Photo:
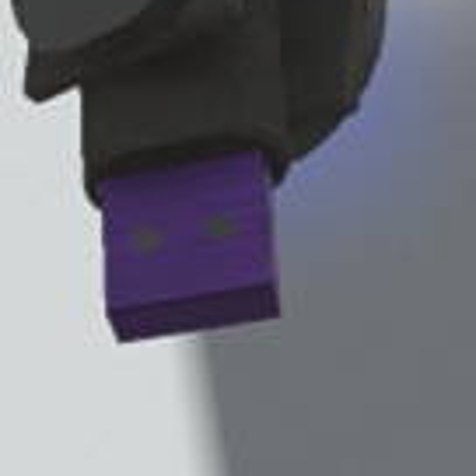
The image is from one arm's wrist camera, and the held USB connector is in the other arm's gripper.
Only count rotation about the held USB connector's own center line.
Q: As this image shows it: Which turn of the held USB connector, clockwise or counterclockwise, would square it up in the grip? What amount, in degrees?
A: 26.5 deg counterclockwise
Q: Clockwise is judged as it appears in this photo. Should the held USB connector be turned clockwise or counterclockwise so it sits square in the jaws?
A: Counterclockwise
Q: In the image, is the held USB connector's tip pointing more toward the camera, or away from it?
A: Toward
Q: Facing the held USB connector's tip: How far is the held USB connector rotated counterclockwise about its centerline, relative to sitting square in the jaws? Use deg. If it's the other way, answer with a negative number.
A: -26.5
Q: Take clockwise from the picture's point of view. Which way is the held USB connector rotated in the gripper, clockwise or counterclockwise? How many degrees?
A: 26.5 deg clockwise
